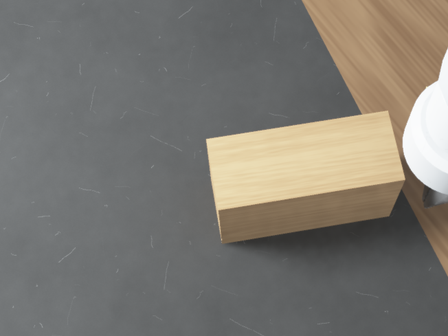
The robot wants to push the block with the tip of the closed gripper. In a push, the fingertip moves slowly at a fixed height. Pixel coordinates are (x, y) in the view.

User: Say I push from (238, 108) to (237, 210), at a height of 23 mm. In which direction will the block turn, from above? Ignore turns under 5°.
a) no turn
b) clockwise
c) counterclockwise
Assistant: c
